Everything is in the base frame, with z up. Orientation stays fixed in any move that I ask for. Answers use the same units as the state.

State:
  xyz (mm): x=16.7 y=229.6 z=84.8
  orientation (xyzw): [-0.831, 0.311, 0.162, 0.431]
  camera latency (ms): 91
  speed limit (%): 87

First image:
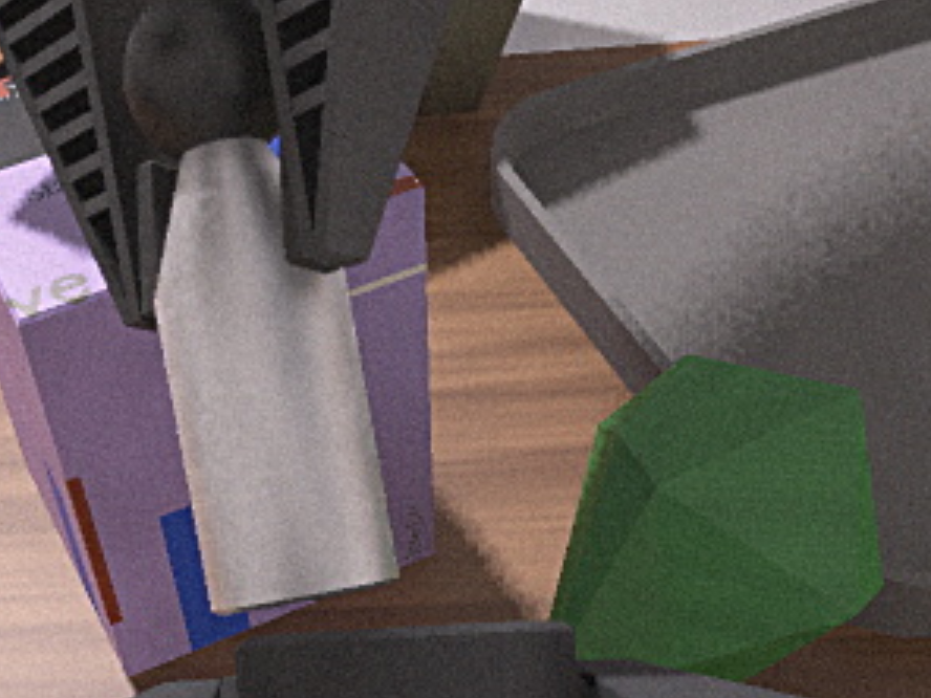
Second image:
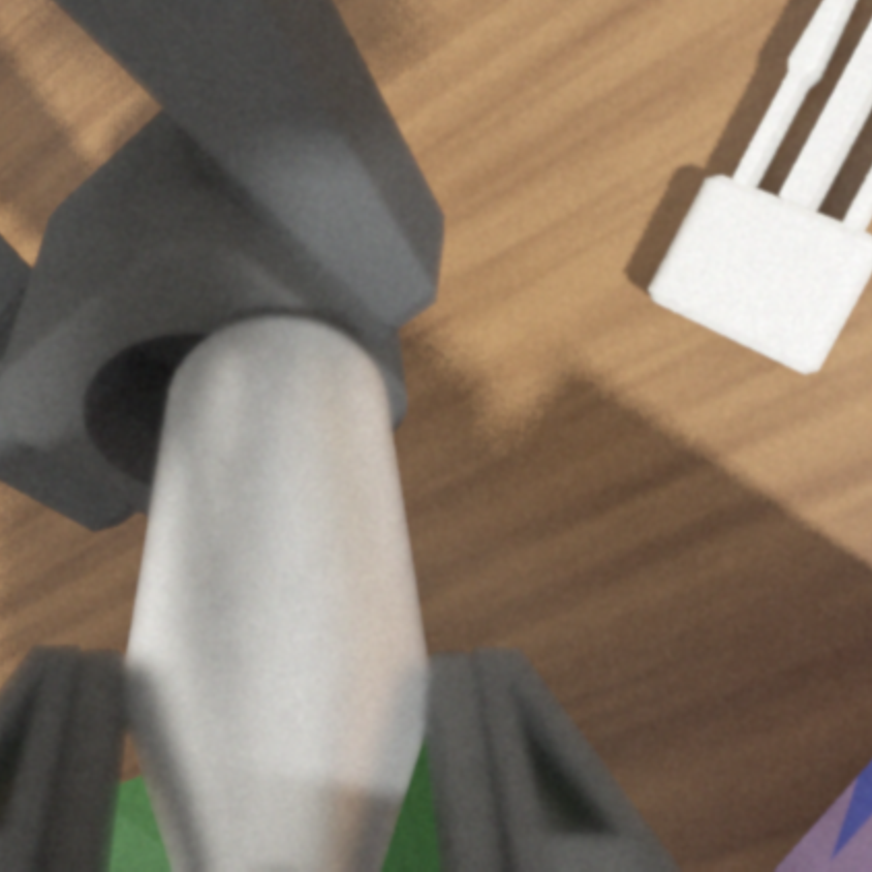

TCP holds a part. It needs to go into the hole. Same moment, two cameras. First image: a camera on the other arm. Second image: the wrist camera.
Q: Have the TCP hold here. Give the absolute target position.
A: x=16.7 y=229.6 z=84.8

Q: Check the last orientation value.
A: [-0.831, 0.311, 0.162, 0.431]
